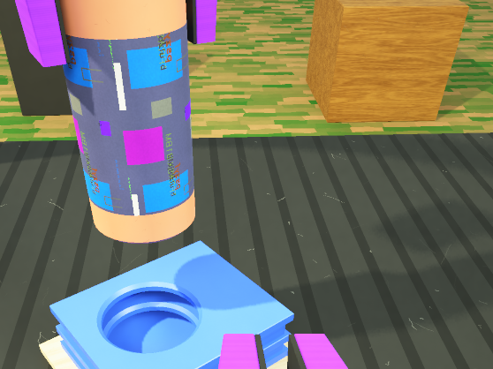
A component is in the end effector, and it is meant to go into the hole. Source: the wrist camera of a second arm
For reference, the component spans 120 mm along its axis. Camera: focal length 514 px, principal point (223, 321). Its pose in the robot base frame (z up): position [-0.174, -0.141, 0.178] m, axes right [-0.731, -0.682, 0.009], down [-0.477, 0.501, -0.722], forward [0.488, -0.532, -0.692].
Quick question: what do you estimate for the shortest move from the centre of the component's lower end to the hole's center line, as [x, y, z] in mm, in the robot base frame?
[-13.8, 14.7, 0.0]
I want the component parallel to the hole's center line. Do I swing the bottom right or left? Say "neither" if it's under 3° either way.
neither
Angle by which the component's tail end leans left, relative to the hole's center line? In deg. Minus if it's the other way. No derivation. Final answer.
0
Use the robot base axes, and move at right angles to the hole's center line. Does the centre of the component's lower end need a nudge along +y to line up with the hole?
yes
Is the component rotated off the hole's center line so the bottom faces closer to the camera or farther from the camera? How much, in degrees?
1° closer
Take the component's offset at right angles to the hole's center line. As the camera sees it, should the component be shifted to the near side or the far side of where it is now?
the near side
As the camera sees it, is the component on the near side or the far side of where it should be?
the far side
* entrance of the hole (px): (150, 314)
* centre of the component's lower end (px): (145, 217)
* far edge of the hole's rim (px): (146, 284)
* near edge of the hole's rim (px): (153, 349)
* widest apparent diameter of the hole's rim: 98 px
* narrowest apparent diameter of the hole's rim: 66 px
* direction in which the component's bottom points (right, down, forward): [0.00, 0.74, 0.68]
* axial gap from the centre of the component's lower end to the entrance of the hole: 48 mm
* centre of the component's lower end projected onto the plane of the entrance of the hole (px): (153, 290)
